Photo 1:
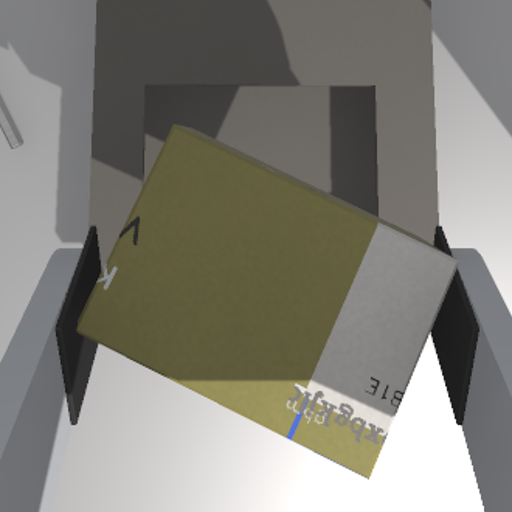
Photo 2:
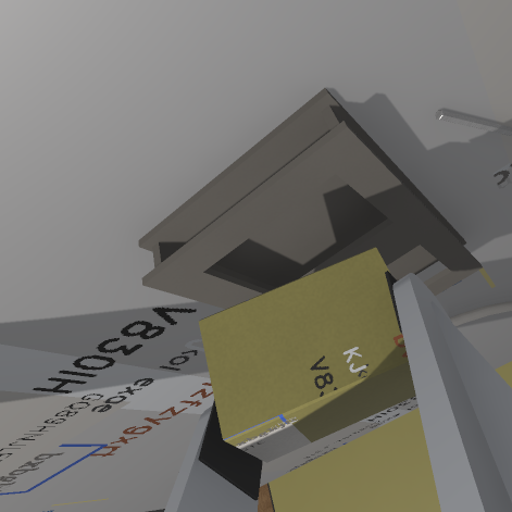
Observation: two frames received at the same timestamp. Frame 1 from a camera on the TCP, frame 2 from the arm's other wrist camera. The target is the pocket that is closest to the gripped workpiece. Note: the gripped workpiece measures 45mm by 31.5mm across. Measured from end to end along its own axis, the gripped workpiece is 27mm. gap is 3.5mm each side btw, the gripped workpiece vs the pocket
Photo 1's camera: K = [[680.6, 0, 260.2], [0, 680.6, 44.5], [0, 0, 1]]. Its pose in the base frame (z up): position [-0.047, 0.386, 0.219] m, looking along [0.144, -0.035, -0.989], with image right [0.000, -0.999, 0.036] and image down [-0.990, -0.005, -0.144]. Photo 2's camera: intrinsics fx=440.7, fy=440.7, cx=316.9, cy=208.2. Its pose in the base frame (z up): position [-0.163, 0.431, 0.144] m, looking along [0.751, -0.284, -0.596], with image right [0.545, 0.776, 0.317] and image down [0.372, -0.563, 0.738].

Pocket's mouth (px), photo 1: [260, 171]
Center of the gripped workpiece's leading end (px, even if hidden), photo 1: [266, 262]
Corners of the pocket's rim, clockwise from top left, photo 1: [144, 84], [375, 85], [379, 261], [140, 262]
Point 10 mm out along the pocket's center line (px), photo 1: [262, 173]
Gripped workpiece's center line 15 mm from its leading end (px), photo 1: [266, 278]
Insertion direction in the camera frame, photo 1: [-0.04, 0.14, 0.99]
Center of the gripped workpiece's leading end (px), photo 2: [301, 309]
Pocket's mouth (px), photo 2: [303, 246]
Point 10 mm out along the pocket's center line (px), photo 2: [312, 271]
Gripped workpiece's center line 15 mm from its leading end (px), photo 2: [321, 361]
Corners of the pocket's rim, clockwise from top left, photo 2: [203, 272], [335, 173], [393, 222], [279, 299]
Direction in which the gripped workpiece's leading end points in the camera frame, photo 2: [-0.34, -0.72, 0.61]
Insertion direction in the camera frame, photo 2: [-0.32, -0.74, 0.60]
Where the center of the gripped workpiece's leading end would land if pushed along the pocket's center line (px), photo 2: [274, 230]
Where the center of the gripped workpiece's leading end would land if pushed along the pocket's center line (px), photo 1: [260, 240]
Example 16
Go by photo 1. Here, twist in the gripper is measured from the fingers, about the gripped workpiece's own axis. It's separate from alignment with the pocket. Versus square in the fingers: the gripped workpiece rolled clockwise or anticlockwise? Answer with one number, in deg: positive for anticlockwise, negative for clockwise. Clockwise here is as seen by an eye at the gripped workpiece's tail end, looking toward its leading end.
-25
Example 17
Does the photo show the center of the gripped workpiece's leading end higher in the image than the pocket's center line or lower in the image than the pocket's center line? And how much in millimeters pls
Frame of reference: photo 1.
14.8 mm lower
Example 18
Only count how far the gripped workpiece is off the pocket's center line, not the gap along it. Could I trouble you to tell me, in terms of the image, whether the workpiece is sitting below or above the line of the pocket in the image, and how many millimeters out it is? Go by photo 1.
Below, 14.8 mm
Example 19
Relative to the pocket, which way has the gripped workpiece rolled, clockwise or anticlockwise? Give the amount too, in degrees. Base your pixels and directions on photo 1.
25 deg clockwise
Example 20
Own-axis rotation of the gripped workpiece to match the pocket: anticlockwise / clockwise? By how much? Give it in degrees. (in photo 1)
25 deg anticlockwise
